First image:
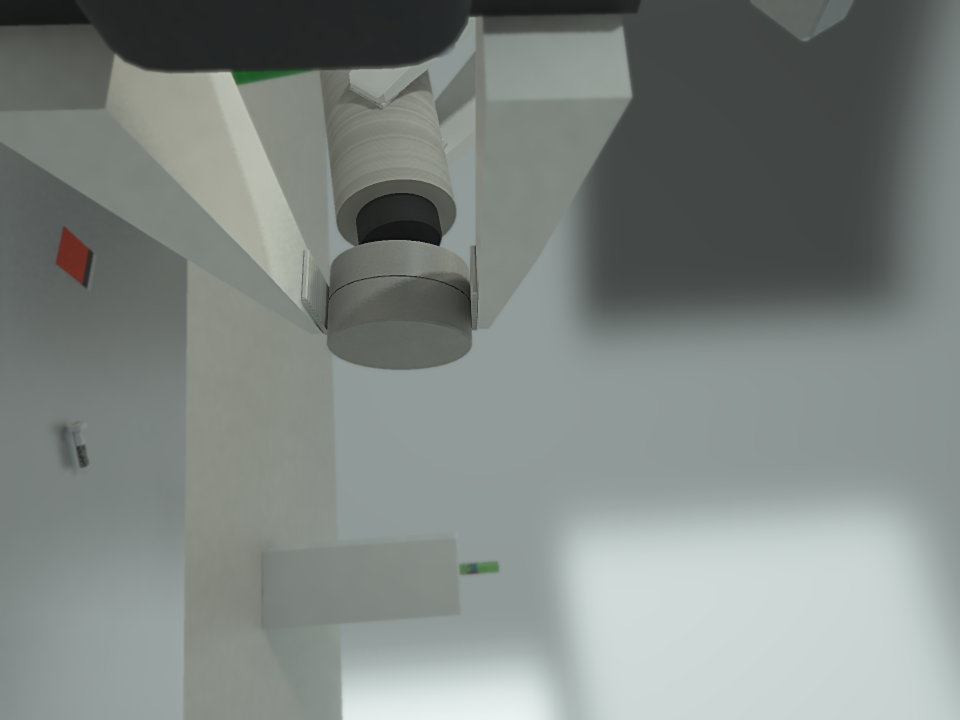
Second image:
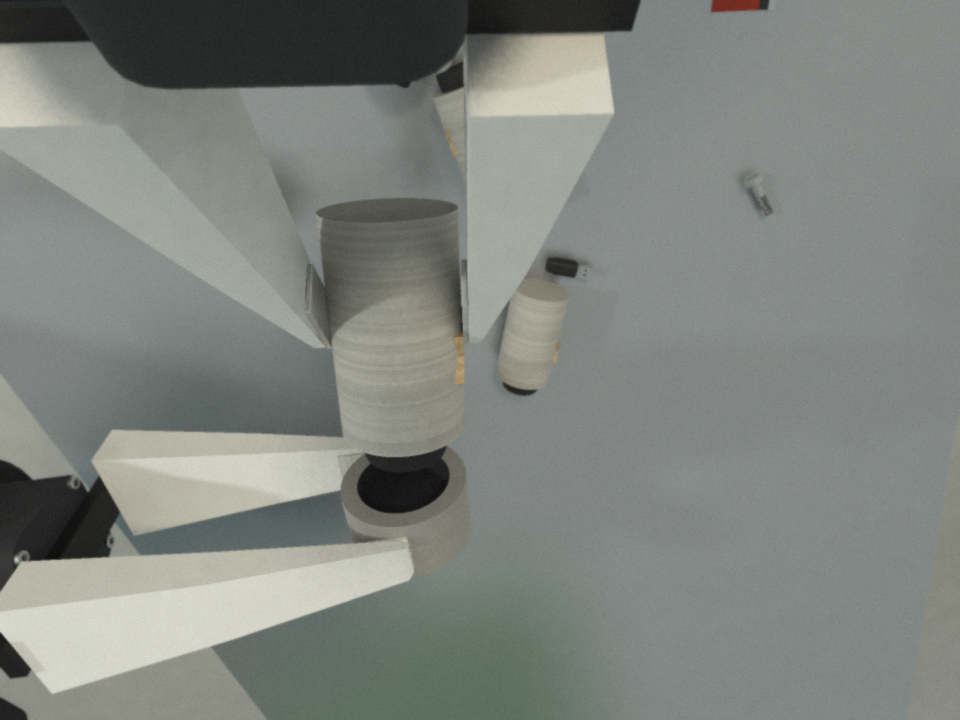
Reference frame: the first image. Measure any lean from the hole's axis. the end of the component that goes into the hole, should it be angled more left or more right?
left

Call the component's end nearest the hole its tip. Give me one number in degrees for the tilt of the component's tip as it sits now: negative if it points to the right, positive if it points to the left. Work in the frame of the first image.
-8°

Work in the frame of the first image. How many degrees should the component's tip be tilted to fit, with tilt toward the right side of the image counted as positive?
-8°

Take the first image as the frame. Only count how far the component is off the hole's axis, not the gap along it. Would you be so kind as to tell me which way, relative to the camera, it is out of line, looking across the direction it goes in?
Away from the camera

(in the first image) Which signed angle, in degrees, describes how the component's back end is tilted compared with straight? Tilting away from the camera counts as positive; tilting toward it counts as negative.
+5°

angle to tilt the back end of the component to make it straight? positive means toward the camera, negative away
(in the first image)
+5°

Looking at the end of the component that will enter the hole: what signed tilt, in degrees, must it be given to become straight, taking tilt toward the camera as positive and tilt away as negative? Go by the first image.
-5°
